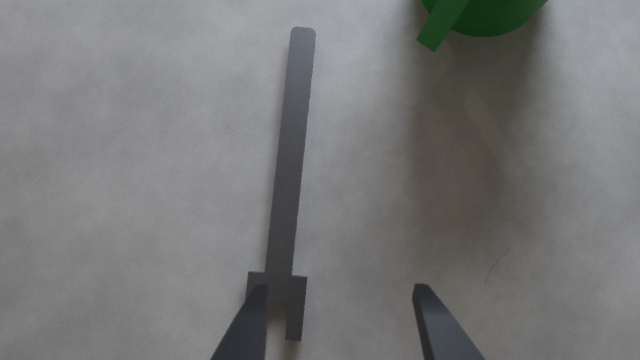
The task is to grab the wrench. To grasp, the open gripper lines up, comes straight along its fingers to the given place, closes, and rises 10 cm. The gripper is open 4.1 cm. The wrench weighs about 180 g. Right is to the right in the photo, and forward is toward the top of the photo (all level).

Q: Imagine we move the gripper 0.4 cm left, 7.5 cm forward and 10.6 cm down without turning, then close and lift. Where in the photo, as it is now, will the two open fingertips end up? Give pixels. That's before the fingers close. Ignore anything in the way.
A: [279, 123] and [356, 124]

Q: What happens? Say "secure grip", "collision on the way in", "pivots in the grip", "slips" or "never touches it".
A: never touches it

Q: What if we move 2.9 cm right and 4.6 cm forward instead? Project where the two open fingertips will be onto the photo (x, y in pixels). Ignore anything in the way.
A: [369, 131] and [505, 132]

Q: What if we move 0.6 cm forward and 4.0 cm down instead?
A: [276, 261] and [387, 261]

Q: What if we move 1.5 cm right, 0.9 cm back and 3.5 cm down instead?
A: [317, 306] and [432, 306]

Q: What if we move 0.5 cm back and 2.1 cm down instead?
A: [273, 298] and [399, 298]
